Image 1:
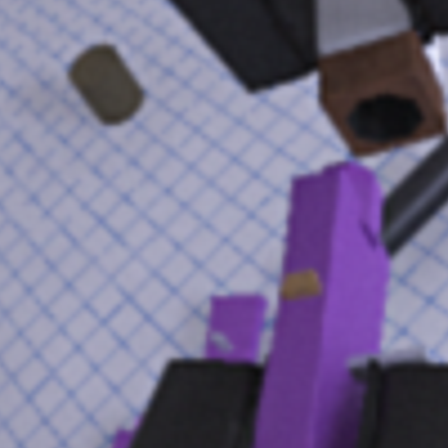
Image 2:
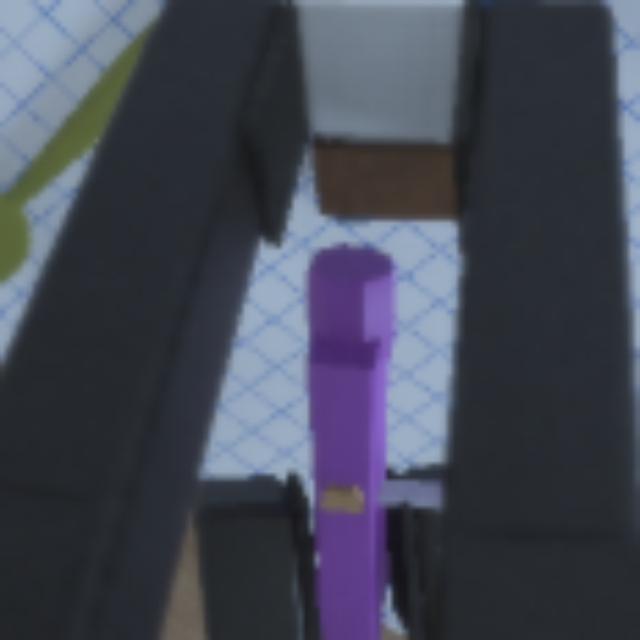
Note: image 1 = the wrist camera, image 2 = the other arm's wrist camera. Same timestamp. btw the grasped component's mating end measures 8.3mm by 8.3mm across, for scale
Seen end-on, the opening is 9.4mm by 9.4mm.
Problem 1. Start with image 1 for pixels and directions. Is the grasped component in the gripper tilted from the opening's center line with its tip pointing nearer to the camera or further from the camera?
Further

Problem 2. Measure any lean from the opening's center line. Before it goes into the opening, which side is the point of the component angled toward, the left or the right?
It's angled toward the right.

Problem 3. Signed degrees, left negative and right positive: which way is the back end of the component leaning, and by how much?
-7°
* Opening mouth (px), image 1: (385, 119)
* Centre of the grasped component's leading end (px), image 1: (347, 184)
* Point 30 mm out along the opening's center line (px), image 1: (403, 320)
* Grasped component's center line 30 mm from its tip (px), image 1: (325, 382)
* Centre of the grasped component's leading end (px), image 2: (351, 262)
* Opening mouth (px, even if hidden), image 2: (401, 178)
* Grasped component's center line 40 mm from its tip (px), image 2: (353, 561)
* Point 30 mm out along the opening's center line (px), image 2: (419, 400)
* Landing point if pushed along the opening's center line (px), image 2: (343, 183)
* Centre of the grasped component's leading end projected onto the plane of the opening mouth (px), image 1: (344, 125)

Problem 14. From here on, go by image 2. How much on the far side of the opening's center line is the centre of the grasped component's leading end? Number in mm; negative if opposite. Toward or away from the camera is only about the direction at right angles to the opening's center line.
-0.2
